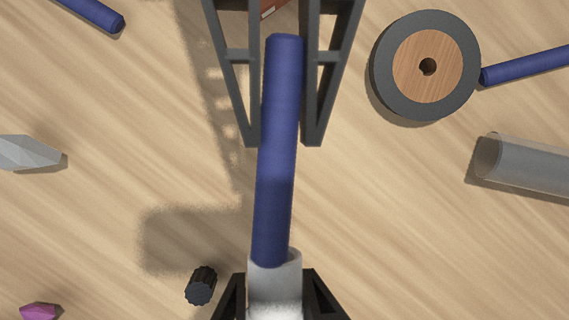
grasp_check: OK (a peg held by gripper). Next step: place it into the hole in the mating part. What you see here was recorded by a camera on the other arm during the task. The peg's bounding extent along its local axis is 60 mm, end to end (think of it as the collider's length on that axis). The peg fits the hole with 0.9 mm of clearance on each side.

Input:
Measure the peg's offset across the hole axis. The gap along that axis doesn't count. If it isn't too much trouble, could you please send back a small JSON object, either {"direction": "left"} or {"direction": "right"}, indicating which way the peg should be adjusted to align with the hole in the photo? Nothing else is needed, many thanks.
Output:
{"direction": "right"}

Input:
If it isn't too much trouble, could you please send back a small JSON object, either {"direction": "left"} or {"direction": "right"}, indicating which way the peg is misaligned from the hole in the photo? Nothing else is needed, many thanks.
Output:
{"direction": "left"}

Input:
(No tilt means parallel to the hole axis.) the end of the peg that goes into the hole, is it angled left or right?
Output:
left

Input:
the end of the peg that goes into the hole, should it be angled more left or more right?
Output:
right

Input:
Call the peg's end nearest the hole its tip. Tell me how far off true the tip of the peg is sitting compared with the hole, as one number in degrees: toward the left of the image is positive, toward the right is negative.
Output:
5°

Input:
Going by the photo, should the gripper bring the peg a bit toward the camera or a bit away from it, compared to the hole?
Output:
A bit away from the camera, 10 mm.

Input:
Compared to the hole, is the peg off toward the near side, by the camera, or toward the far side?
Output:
Toward the near side, 10 mm.
